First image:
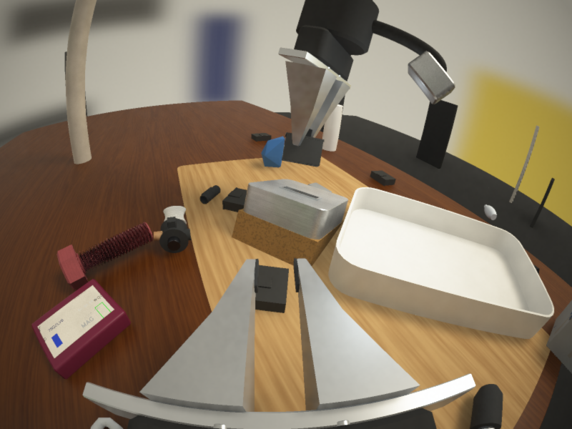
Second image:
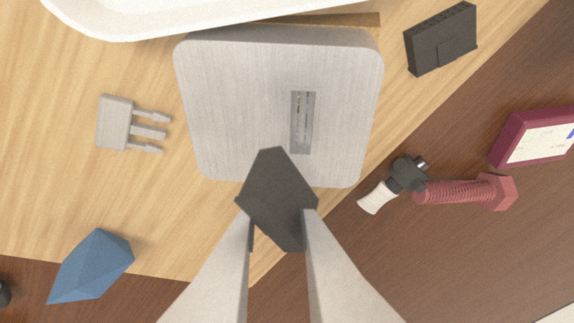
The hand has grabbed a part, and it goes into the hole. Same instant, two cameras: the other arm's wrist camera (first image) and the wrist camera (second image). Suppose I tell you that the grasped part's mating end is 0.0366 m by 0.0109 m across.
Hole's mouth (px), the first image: (300, 192)
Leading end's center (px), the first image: (300, 163)
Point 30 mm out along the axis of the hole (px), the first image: (308, 162)
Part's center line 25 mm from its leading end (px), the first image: (304, 138)
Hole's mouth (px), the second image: (301, 125)
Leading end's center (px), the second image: (291, 175)
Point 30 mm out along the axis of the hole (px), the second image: (298, 165)
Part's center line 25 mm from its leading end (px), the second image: (274, 224)
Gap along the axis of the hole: 26.9 mm
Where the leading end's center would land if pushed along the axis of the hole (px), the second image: (294, 139)
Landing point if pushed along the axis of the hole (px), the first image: (293, 189)

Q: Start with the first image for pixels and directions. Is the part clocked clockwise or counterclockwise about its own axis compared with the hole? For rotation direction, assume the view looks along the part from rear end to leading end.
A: Counterclockwise

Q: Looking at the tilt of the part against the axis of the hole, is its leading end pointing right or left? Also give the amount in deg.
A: Right, 4°

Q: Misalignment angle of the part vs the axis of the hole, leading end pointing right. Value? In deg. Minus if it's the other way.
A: 4

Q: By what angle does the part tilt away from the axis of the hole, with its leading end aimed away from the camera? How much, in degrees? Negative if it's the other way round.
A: -14

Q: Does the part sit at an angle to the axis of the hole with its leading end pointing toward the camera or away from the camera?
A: Toward

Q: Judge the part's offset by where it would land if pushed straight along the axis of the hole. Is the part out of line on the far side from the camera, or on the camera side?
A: On the far side from the camera, 6.1 mm.

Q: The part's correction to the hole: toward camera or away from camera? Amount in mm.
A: Toward camera, 6.1 mm.

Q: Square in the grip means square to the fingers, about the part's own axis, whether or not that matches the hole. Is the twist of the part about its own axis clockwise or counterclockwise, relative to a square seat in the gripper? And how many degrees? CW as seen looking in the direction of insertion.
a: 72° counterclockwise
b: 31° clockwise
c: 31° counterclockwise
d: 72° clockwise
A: c
